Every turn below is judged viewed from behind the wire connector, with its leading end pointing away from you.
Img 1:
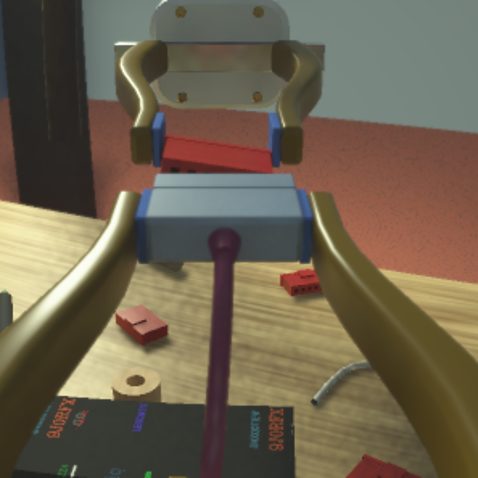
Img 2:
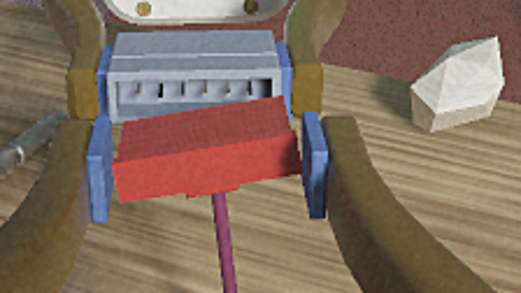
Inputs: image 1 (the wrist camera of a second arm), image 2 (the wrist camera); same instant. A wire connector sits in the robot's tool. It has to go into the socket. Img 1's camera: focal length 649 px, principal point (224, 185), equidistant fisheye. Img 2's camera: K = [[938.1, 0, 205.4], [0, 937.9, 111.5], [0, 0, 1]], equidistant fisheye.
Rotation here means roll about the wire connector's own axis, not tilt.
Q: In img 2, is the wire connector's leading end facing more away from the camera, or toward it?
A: away
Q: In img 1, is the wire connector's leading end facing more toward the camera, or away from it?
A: toward
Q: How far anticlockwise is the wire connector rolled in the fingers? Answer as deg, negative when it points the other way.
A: 9
